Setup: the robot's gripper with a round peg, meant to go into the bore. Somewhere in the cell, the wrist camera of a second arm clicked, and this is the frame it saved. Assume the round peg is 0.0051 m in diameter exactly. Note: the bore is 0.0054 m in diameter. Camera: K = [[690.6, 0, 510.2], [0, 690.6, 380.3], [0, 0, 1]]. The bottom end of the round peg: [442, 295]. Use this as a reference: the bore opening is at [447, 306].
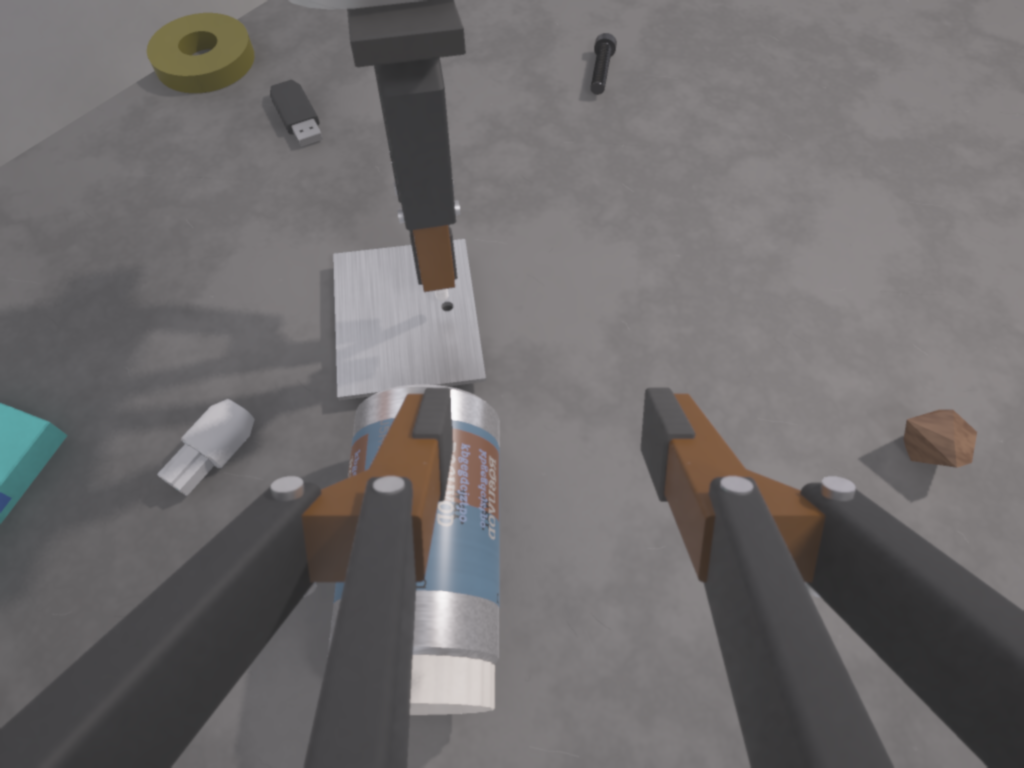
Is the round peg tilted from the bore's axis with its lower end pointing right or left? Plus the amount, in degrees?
Unclear from this view: probably between 2 degrees left and 30 degrees right. A closer look or another angle would help.
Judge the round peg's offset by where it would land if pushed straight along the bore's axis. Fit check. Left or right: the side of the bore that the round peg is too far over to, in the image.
Left
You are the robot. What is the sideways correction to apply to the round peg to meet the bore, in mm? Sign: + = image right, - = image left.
+2 mm
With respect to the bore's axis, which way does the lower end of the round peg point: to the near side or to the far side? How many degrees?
Can't tell exactly from this view: somewhere between 9 degrees to the near side and 25 degrees to the far side. I'd look again from closer, or from another side.
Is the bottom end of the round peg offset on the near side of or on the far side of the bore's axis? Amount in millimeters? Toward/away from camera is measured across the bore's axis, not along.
Near side, 2 mm
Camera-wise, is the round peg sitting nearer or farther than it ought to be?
nearer
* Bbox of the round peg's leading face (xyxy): [436, 290, 448, 300]
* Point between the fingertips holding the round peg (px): [435, 266]
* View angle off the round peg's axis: 29 degrees
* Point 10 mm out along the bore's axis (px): [445, 292]
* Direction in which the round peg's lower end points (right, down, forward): [0.02, 0.37, 0.93]
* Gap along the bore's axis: 11 mm
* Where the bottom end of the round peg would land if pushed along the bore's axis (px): [444, 311]
